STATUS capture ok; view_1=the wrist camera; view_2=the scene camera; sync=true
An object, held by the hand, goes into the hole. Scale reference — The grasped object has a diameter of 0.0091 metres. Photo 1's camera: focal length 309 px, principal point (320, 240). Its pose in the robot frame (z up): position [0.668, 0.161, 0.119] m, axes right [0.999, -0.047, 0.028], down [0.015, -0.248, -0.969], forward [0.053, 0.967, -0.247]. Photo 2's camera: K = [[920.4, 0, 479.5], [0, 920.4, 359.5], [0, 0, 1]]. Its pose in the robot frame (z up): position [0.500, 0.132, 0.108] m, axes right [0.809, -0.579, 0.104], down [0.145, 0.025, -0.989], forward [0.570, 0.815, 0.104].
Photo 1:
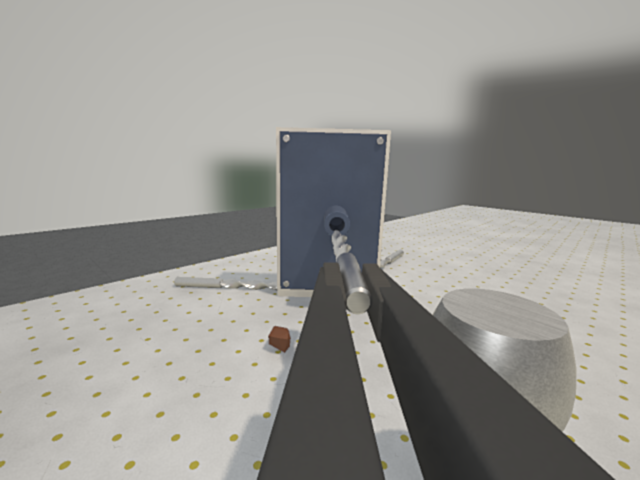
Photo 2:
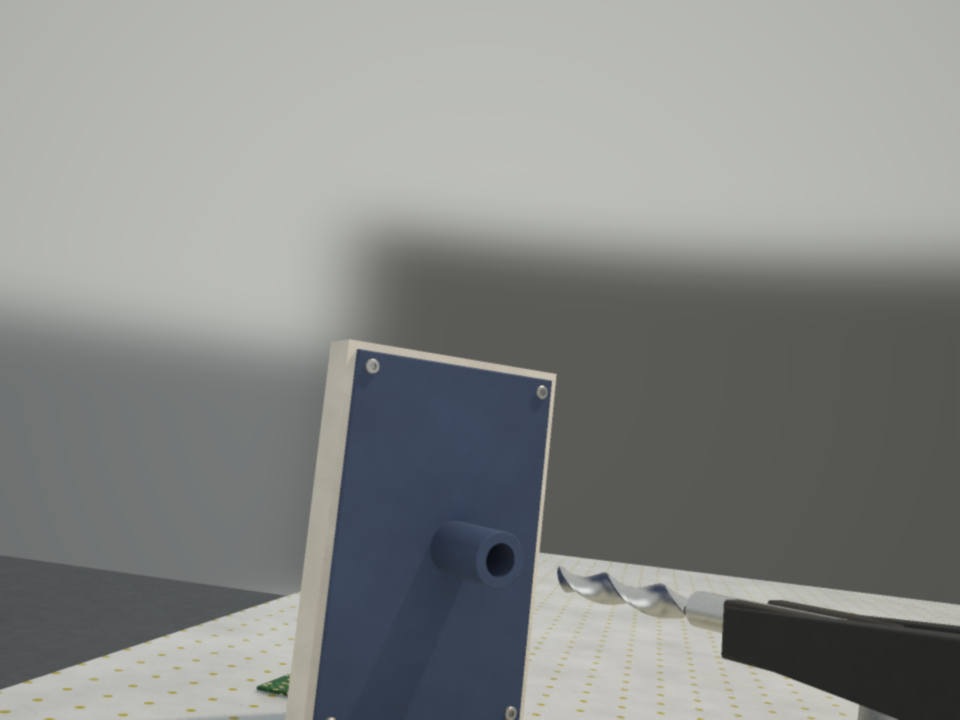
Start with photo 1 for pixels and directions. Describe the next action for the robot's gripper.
It's lined up and straight, so guide it straight in.

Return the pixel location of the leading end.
(338, 236)

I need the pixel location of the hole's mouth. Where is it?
(337, 224)

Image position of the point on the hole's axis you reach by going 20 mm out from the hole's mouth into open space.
(338, 230)

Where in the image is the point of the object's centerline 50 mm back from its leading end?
(345, 259)

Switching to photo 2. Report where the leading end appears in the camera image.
(563, 579)

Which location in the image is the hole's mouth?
(500, 560)

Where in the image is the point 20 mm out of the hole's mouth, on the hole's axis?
(534, 569)

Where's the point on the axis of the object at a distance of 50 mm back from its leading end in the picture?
(684, 605)

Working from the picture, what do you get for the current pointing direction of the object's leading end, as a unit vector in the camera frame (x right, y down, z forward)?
[-0.55, 0.06, 0.84]

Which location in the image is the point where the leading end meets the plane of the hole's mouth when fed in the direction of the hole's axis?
(499, 561)

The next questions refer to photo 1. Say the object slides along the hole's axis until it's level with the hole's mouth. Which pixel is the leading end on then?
(336, 225)

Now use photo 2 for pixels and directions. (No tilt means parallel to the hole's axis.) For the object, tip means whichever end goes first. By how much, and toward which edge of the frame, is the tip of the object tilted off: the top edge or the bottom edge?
2.0° toward the bottom edge

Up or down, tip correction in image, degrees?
Up 2.0°
